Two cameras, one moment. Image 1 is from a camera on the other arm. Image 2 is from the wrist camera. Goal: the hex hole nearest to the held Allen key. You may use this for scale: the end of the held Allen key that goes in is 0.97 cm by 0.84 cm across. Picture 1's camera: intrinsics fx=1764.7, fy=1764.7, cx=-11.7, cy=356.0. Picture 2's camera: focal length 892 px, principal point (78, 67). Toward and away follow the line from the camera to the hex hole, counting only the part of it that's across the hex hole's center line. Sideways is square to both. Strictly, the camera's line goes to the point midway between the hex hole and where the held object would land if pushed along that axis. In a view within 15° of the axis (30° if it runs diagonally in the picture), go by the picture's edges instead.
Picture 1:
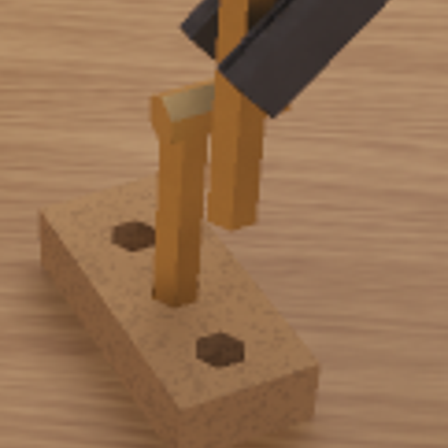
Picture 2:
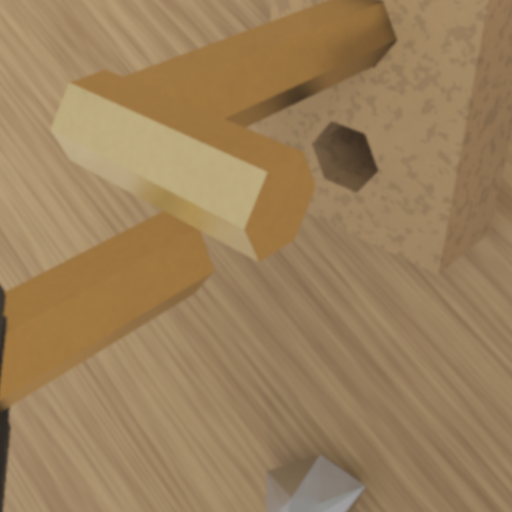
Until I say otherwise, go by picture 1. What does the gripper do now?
It's lined up and straight, so push it straight in.
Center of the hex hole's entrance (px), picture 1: (219, 350)
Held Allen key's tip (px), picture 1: (231, 216)
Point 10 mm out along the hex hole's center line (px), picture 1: (223, 309)
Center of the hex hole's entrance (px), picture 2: (344, 156)
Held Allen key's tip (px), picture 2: (183, 249)
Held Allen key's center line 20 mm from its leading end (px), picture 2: (43, 328)
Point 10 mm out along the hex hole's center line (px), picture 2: (299, 182)
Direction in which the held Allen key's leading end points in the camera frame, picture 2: [0.75, -0.26, 0.61]
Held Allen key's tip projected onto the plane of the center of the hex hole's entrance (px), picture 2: (345, 157)
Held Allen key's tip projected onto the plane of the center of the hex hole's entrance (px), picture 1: (220, 349)
